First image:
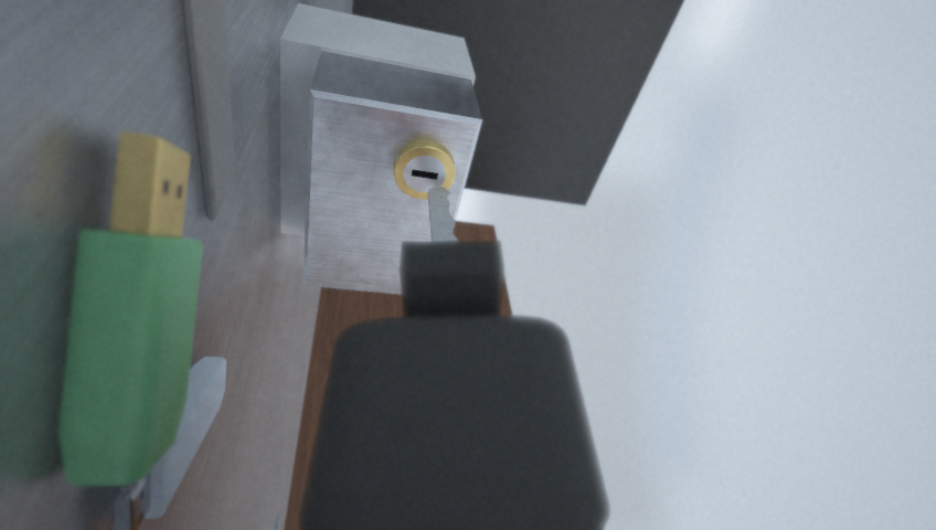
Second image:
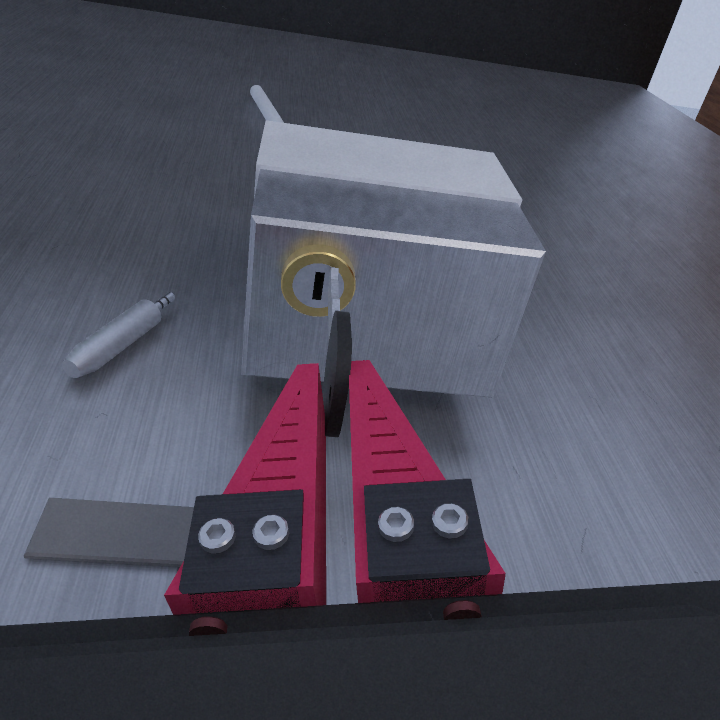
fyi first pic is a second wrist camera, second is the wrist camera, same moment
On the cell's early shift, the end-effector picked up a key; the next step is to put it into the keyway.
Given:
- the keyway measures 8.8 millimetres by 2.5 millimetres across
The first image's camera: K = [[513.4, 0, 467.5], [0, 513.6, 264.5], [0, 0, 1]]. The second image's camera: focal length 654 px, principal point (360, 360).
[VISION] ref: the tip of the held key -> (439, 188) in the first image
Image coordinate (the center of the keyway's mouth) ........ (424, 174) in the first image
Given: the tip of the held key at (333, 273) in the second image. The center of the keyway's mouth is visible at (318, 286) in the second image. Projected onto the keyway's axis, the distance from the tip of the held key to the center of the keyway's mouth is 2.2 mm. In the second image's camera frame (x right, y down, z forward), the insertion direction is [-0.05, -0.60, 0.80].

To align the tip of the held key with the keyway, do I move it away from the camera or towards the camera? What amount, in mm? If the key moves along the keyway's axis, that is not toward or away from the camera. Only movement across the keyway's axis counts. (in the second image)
away, 5.1 mm
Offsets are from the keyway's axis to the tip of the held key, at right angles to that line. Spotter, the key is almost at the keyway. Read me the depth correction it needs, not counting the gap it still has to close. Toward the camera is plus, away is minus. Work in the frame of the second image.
-5.1 mm
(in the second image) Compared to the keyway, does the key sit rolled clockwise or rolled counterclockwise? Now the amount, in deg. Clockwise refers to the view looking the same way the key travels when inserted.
0°
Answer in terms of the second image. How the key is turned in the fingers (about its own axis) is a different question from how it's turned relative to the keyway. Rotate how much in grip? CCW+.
+12°
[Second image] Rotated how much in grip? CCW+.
-12°
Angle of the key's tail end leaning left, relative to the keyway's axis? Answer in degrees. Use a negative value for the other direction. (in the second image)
0
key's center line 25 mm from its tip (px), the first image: (444, 234)
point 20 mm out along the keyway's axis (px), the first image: (427, 209)
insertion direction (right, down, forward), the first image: [-0.10, -0.66, 0.74]
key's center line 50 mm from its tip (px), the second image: (336, 393)
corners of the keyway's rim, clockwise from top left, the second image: (315, 271), (324, 272), (321, 300), (311, 299)
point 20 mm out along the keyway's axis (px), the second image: (318, 326)
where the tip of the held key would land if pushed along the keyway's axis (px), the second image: (332, 269)
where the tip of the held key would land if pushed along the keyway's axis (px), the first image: (439, 185)
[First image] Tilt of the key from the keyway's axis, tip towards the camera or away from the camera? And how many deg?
0°
